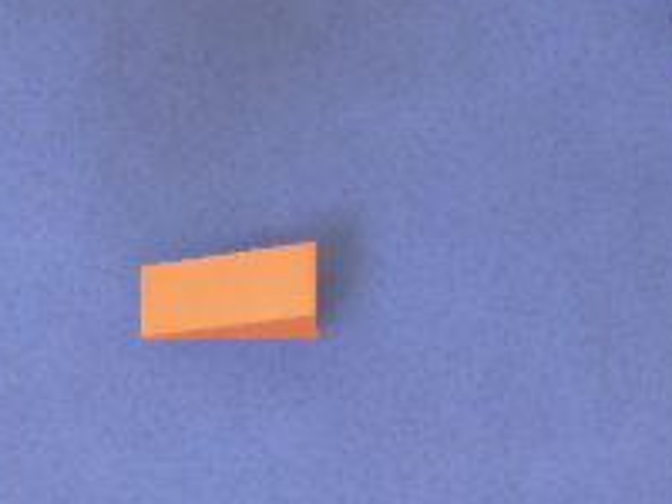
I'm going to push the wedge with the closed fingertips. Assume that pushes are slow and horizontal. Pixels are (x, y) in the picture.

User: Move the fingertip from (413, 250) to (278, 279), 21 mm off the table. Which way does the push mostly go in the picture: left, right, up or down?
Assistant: left

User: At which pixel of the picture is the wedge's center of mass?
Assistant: (251, 294)

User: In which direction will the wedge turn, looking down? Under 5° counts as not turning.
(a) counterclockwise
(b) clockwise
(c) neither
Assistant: c
